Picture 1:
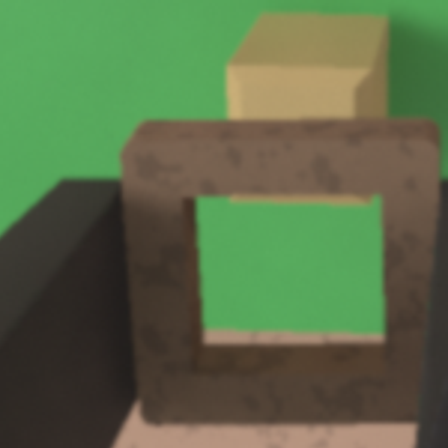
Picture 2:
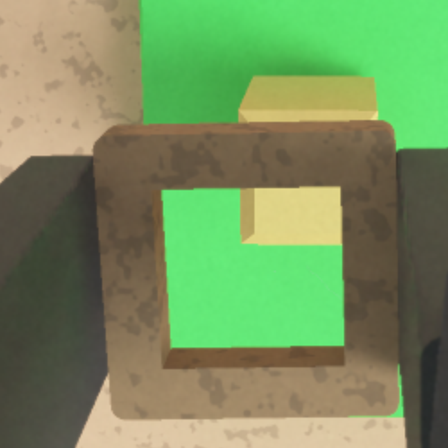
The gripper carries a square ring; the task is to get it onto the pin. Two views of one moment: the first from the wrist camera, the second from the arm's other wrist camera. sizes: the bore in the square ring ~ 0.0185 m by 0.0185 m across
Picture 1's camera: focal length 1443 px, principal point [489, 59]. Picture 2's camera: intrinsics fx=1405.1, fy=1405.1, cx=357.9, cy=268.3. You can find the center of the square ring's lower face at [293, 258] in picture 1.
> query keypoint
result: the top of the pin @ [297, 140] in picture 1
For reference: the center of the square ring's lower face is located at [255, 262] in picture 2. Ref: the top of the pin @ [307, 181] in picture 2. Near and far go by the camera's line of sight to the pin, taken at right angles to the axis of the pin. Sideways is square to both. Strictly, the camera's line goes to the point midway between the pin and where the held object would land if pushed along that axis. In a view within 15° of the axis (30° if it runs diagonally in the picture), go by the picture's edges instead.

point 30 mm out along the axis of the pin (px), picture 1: [260, 230]
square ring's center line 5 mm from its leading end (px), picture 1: [287, 279]
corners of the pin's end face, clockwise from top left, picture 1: [240, 85], [354, 88], [353, 195], [242, 192]
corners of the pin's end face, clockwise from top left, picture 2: [253, 128], [362, 128], [361, 234], [254, 233]
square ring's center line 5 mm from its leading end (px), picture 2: [251, 275]
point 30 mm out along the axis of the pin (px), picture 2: [299, 243]
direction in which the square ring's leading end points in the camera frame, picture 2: [0.01, -0.27, 0.96]
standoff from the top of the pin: 37.1 mm
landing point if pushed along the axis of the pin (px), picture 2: [274, 181]
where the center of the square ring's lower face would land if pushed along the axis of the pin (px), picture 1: [332, 141]
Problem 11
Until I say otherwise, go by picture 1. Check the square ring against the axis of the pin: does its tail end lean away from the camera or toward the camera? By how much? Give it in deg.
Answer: away, 1°
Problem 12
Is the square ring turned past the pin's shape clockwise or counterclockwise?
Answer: counterclockwise
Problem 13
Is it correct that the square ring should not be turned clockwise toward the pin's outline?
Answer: No
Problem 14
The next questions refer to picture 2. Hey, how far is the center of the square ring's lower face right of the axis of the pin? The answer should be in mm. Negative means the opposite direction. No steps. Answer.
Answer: -4.3
